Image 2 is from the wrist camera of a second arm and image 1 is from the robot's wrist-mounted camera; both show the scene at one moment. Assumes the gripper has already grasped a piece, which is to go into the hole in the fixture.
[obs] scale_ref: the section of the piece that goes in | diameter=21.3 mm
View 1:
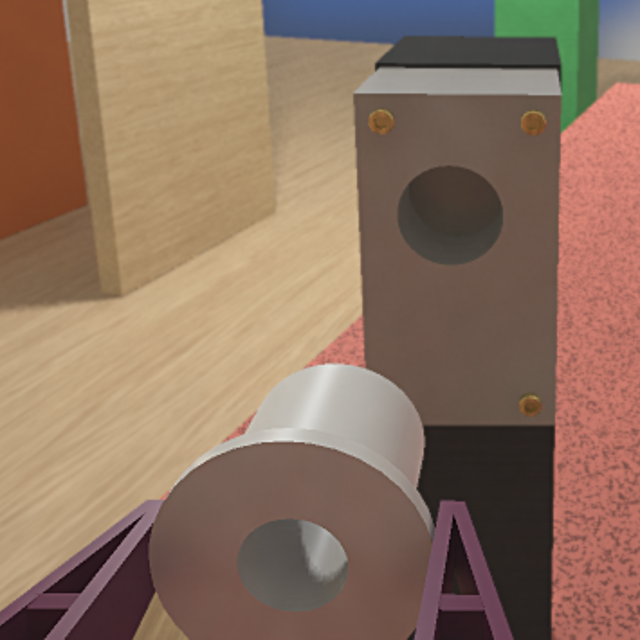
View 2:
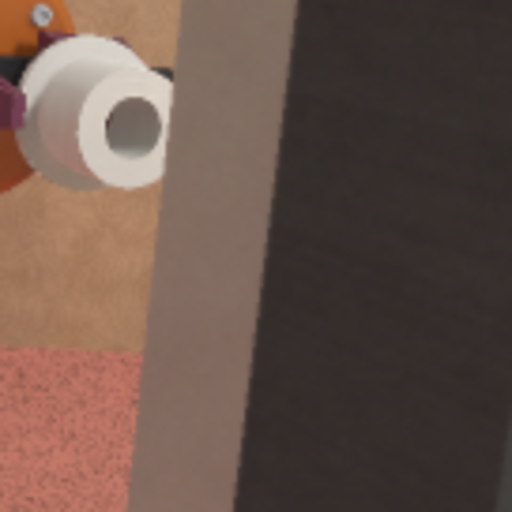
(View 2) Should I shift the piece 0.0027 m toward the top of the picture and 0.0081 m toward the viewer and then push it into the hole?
Yes. It's already straight, so go ahead.
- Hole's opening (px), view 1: (450, 216)
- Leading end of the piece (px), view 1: (339, 440)
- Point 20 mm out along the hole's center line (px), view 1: (438, 257)
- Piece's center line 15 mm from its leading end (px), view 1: (305, 532)
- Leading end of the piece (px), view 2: (133, 128)
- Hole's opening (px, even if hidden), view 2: (307, 163)
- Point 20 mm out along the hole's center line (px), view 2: (231, 141)
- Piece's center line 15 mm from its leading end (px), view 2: (95, 116)
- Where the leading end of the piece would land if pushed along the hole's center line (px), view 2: (347, 196)
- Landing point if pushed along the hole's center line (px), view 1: (414, 235)
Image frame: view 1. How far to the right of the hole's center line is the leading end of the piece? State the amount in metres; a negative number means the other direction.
-0.0057
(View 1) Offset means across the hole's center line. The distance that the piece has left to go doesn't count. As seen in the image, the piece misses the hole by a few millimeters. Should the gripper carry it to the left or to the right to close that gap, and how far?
To the right, 5.7 mm
